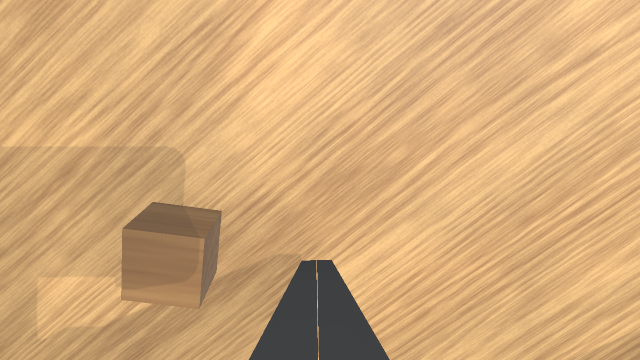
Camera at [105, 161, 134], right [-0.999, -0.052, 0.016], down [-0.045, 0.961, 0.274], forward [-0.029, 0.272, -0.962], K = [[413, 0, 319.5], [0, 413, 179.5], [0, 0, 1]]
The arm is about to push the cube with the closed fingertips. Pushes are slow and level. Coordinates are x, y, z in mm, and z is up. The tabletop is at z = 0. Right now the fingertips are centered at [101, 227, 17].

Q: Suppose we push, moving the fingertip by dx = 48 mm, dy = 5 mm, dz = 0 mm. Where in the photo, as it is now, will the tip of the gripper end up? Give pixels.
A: [165, 287]

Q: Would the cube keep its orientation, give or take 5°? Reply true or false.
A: false
